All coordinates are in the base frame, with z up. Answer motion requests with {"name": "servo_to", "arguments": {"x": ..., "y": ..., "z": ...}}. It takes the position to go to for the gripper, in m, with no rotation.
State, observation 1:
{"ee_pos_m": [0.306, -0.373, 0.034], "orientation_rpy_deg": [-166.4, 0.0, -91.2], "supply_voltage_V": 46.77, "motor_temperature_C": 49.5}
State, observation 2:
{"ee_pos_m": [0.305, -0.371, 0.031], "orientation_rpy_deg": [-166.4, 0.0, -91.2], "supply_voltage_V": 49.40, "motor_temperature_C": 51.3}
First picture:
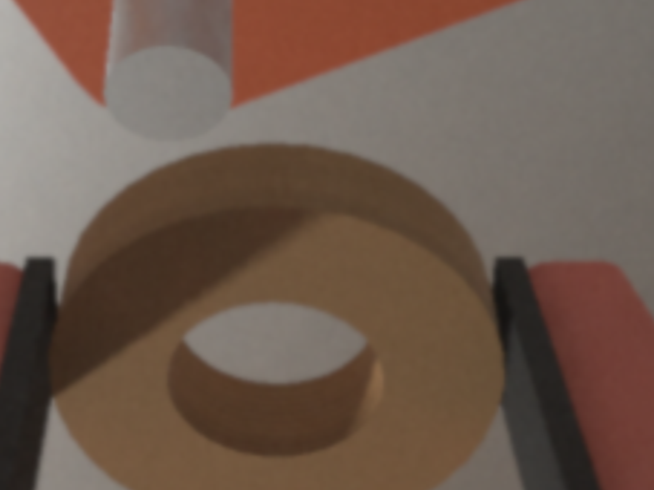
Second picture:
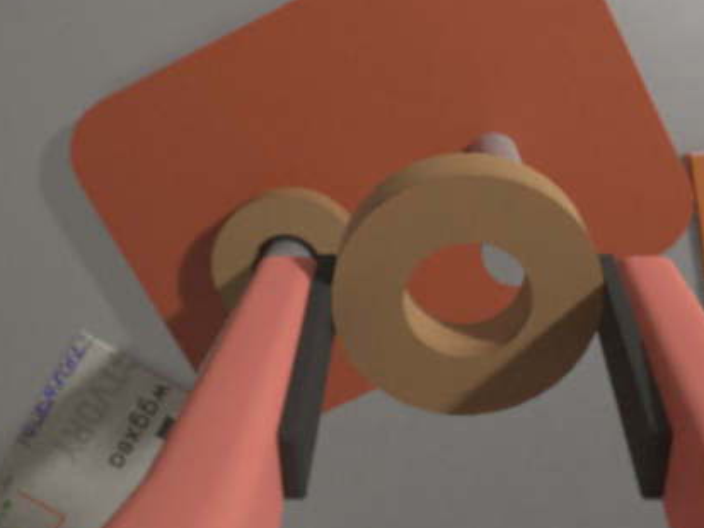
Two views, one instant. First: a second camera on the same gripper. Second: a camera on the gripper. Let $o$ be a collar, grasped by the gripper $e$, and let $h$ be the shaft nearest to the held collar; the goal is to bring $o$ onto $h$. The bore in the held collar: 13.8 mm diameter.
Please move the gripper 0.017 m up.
{"name": "servo_to", "arguments": {"x": 0.305, "y": -0.371, "z": 0.048}}
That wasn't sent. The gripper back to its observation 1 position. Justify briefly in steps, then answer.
Now at [0.305, -0.371, 0.031]
Move by [0.001, -0.002, 0.003]
x: 0.305 + 0.001 = 0.306
y: -0.371 - 0.002 = -0.373
z: 0.031 + 0.003 = 0.034
Answer: {"name": "servo_to", "arguments": {"x": 0.306, "y": -0.373, "z": 0.034}}
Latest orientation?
[-166.4, 0.0, -91.2]
